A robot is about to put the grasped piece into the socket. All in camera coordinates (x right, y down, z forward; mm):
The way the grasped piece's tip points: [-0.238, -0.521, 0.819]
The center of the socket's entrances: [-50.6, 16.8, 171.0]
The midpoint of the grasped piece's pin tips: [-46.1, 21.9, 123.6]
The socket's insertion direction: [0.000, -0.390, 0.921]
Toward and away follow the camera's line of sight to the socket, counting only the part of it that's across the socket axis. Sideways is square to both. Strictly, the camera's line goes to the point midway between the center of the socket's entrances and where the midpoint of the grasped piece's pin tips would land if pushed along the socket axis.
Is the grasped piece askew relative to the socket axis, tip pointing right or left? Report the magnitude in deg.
left, 17°

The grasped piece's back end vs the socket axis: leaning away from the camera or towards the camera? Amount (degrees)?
0°

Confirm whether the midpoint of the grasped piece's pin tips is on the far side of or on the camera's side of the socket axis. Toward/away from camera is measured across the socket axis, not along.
camera's side
